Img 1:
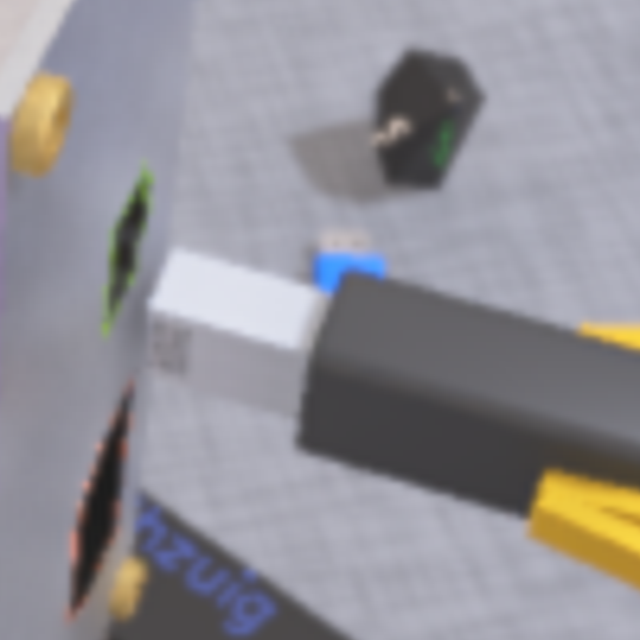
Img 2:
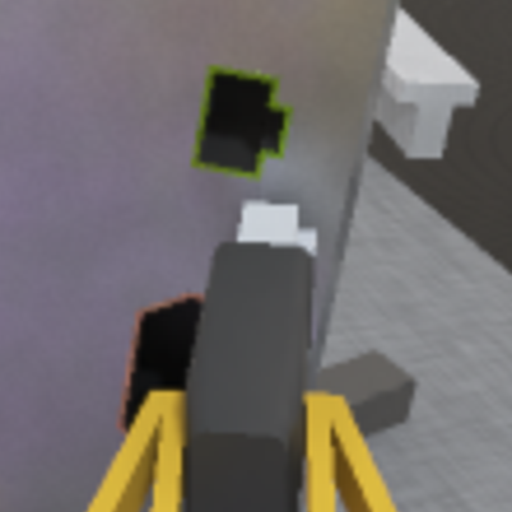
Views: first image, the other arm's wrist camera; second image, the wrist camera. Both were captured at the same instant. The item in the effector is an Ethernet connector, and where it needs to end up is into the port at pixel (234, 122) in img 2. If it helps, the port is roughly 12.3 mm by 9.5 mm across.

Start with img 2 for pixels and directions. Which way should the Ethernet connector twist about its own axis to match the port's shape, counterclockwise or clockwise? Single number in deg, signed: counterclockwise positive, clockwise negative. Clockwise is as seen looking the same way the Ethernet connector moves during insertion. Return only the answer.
-9

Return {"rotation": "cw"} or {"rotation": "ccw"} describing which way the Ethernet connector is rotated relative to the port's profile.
{"rotation": "ccw"}

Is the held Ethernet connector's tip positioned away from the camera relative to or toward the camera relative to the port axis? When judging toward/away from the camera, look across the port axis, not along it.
Away

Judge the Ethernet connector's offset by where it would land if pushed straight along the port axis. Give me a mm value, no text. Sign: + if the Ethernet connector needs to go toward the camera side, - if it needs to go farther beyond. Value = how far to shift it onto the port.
14.6

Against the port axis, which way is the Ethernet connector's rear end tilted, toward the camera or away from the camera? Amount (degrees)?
0°

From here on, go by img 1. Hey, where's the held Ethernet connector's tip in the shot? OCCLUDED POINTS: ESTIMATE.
(158,312)

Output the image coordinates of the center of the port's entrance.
(124,252)

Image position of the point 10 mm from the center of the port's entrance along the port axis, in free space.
(238,284)

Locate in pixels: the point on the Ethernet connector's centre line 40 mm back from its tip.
(596,440)

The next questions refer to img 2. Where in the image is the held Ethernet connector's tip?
(270,245)

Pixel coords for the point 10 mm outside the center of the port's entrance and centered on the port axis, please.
(227,157)

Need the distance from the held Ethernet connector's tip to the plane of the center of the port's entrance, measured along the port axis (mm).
1.7 mm

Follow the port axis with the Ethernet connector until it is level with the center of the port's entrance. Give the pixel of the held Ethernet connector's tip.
(271,238)

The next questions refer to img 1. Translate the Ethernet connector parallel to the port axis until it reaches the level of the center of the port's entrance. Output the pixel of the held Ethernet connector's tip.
(139,307)

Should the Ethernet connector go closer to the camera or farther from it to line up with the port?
Closer

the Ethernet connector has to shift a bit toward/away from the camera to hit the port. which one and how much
toward, 15.5 mm

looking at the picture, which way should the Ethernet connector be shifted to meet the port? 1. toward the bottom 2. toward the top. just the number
2

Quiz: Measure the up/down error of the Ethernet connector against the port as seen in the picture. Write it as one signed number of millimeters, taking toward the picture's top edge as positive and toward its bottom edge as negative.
-4.2 mm
